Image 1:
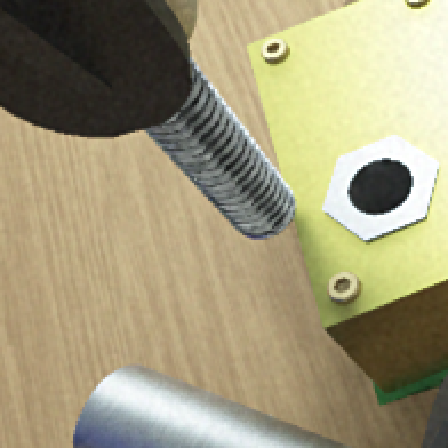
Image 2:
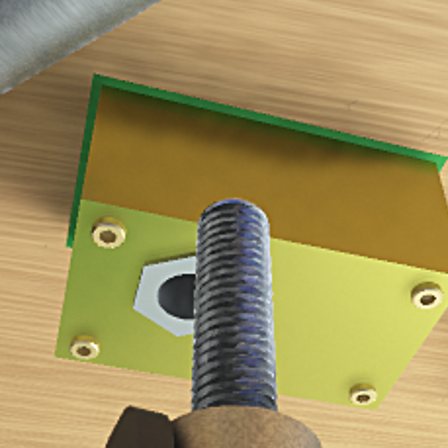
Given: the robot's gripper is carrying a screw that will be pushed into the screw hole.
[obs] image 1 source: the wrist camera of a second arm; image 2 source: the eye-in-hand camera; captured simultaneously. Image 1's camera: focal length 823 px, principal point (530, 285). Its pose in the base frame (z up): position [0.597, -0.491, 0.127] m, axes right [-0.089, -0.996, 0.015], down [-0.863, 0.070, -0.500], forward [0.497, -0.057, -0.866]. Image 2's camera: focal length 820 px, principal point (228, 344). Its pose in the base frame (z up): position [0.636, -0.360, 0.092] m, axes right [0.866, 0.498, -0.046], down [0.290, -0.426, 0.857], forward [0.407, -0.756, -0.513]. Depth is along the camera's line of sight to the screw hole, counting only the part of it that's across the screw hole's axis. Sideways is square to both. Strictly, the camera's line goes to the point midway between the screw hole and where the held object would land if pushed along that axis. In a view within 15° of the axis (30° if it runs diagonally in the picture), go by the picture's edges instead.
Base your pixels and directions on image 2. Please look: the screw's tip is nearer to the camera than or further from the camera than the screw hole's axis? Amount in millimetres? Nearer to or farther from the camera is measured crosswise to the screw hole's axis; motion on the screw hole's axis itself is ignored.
19.5 mm nearer
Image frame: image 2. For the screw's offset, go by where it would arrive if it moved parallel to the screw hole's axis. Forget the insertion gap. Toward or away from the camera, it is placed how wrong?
Too much toward the camera
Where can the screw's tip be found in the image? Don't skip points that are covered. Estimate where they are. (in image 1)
(266, 212)
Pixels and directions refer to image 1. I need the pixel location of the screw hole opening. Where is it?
(380, 186)
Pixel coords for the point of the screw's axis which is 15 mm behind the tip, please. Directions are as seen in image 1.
(226, 164)
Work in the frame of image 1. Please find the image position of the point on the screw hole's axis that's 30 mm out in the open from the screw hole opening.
(317, 75)
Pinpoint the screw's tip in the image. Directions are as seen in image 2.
(233, 224)
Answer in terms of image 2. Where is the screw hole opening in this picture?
(190, 297)
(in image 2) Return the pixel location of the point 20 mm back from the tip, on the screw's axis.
(233, 313)
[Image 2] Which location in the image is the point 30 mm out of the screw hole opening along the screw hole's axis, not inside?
(184, 432)
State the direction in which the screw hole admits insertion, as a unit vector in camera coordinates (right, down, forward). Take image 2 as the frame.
[0.00, -0.76, 0.65]
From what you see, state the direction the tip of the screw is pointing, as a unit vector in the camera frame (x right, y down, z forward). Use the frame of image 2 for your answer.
[0.00, -0.76, 0.65]
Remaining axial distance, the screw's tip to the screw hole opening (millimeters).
1.8 mm
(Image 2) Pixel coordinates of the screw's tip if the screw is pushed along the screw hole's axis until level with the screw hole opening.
(233, 217)
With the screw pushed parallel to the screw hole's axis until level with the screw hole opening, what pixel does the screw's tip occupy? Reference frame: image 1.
(270, 218)
